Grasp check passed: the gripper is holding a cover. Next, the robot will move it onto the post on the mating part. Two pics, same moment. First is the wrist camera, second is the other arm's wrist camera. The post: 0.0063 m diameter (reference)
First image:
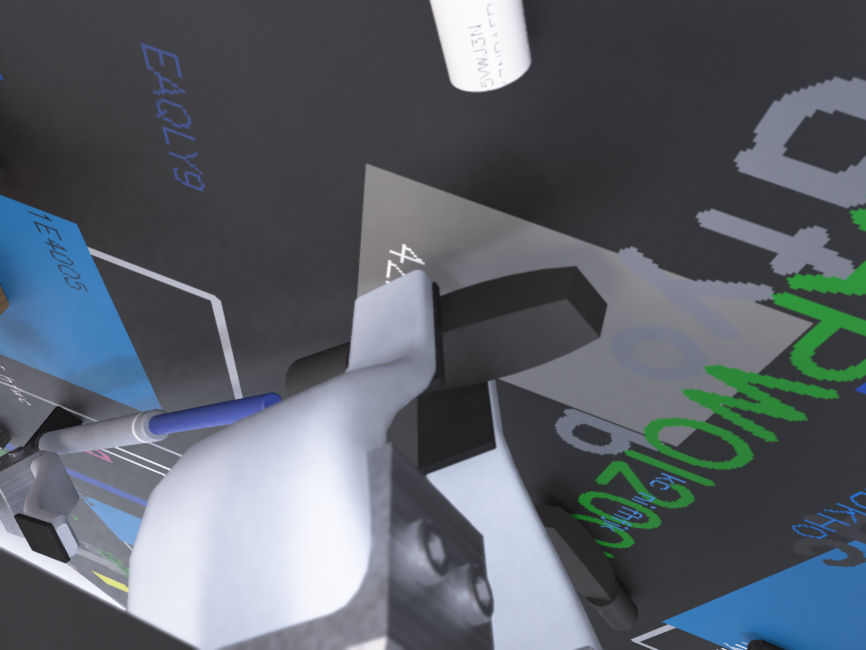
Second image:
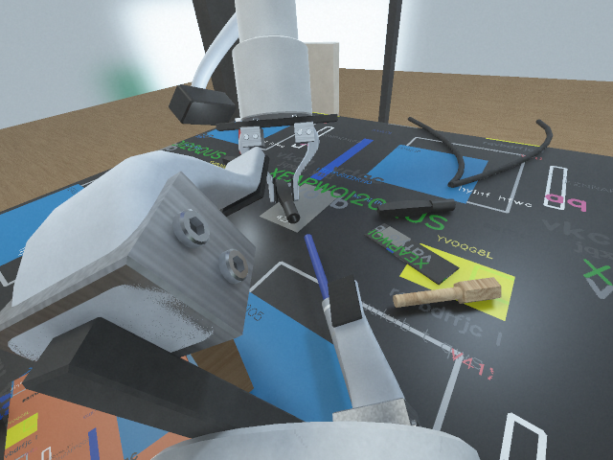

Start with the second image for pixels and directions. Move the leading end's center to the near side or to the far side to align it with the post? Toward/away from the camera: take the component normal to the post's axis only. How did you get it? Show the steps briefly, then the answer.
The second image: leading end at [293, 218], post at [307, 236]
The first image: leading end at [307, 383], post at [273, 404]
Let g be the gap along the axis, d the offset away from the second image's camera, and s the offset to the right in the second image
s ≈ -6.8 mm
In the second image it looks 19.0 mm out along the axis: 0.65 g - 0.76 d - 0.02 s = 19.0
In the first image it looks 7.8 mm out along the axis: 0.55 g + 0.66 d + 0.51 s = 7.8
Solving: g = 24.8 mm, d = -3.6 mm
Final answer: Far side
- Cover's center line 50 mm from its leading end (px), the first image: [477, 334]
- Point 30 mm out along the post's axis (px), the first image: [349, 391]
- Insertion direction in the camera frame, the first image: [-0.72, 0.18, 0.67]
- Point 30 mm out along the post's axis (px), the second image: [301, 216]
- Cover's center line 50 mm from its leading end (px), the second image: [283, 191]
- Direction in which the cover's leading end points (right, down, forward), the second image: [0.25, 0.58, -0.78]
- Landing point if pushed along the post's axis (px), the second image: [298, 236]
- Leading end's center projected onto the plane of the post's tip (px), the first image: [247, 395]

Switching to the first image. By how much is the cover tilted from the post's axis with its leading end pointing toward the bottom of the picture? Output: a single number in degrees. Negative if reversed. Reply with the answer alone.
3

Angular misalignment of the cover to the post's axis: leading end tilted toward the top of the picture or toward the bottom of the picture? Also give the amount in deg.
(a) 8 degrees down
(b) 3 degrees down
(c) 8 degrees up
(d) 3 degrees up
b
